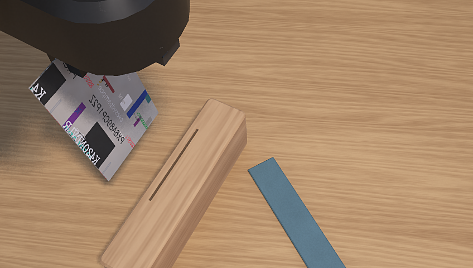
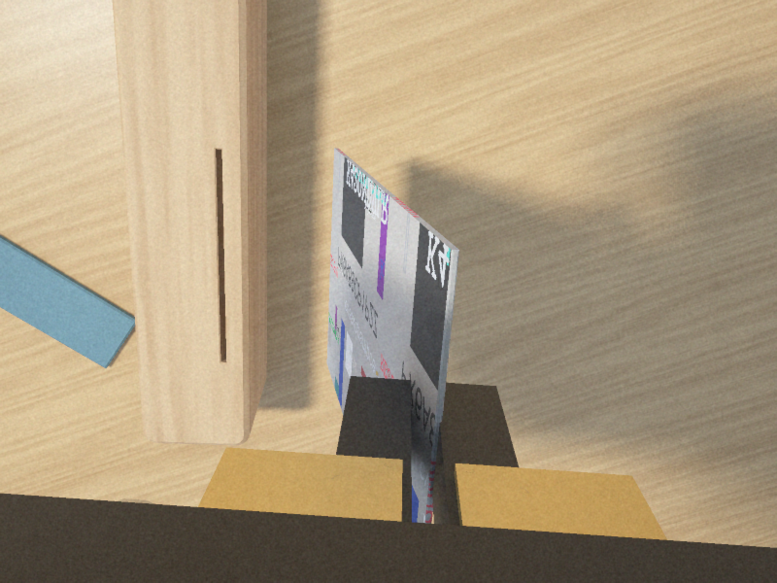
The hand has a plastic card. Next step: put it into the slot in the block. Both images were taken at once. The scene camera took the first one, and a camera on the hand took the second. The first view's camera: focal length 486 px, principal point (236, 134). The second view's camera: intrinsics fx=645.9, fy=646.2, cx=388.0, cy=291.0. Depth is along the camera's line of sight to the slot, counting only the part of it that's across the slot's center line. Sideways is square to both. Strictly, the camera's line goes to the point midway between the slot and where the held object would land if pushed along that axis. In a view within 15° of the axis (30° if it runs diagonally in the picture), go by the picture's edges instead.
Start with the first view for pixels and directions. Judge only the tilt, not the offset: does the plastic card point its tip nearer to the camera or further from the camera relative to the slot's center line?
Nearer

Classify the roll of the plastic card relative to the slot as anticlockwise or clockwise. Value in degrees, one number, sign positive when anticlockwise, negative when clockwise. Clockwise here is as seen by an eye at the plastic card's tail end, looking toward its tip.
0

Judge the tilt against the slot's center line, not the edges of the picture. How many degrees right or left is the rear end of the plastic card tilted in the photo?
6° left.

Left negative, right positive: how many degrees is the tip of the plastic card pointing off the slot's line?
6°

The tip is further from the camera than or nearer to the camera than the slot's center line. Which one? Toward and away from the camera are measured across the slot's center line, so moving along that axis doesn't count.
Further

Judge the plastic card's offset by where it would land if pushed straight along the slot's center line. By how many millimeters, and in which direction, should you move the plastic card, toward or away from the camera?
20.3 mm toward the camera

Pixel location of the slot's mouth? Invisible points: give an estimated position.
(174, 163)

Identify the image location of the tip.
(134, 145)

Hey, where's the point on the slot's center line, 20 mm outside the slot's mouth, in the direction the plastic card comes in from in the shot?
(168, 147)

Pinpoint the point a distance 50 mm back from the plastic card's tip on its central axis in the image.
(99, 94)

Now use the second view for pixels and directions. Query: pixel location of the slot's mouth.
(221, 261)

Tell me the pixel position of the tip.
(332, 261)

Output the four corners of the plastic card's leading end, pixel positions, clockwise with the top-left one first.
(333, 153), (337, 154), (330, 357), (326, 358)

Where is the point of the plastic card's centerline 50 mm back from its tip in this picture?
(373, 345)

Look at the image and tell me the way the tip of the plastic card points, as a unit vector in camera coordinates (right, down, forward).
[-0.22, -0.33, 0.92]

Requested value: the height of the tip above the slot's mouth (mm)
3.5 mm

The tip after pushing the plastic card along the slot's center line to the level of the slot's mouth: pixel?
(332, 257)

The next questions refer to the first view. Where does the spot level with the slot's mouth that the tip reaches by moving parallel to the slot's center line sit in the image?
(135, 148)
